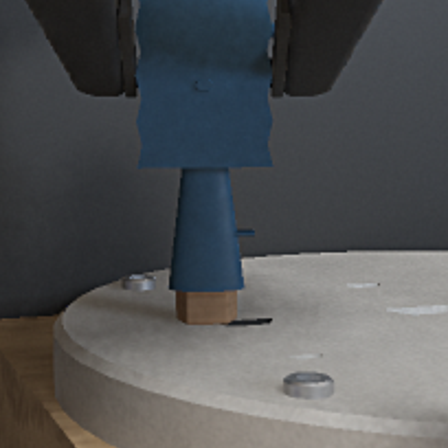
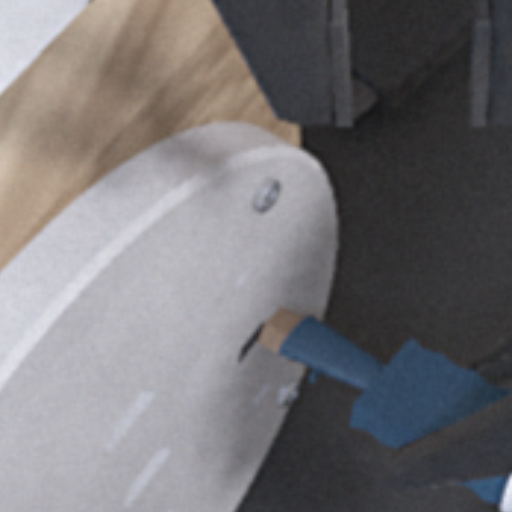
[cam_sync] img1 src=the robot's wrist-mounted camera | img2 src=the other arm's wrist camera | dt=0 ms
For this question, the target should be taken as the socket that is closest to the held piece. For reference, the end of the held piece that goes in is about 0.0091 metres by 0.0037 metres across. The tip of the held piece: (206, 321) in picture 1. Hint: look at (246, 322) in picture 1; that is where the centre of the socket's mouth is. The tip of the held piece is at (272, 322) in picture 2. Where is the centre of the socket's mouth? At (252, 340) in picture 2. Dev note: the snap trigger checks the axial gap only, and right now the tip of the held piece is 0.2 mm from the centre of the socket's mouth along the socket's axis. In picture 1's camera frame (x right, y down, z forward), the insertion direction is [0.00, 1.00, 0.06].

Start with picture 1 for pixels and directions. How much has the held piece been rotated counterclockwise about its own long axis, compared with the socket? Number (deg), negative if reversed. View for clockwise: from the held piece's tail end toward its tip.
-19

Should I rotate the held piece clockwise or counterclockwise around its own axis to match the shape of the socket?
counterclockwise

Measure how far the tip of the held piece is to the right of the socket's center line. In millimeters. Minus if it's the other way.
-5.8

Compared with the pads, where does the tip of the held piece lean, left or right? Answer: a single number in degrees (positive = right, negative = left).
1

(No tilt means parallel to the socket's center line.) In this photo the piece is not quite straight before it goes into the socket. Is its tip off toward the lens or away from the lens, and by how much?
Away from the lens, 3°

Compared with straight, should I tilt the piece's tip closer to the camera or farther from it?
Closer to the camera.

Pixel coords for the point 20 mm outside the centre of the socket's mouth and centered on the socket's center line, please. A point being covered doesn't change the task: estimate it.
(246, 187)

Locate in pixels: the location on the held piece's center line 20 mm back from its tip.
(205, 187)

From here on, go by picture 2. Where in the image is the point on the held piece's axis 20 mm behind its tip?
(365, 372)

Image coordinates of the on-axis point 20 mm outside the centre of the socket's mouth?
(345, 396)

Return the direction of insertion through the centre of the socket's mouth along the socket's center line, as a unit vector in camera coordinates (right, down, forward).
[-0.84, -0.46, 0.28]

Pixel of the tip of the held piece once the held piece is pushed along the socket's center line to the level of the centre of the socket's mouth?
(271, 321)

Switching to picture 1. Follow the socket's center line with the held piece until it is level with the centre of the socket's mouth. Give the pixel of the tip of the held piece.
(206, 322)

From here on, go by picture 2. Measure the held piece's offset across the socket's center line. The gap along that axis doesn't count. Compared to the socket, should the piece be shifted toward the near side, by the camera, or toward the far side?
Toward the near side, 3.5 mm.

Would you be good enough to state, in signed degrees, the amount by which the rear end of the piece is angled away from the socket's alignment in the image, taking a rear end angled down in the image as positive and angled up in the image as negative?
-2°
